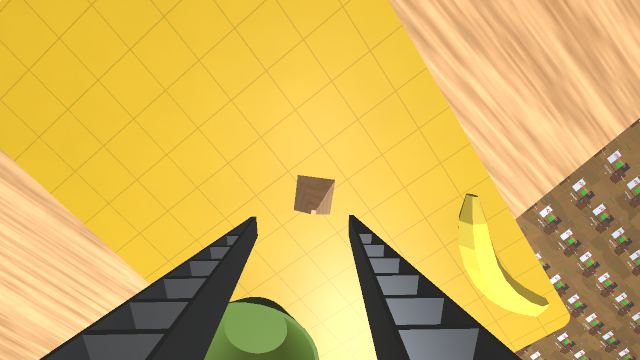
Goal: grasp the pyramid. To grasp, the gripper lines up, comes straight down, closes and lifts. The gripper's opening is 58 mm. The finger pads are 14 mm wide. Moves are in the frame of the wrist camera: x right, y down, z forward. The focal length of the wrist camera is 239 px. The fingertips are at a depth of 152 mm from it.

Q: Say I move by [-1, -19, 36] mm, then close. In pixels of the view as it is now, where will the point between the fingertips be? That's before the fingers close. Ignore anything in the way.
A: [305, 192]

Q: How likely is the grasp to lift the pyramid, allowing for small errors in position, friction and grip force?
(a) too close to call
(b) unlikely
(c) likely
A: c
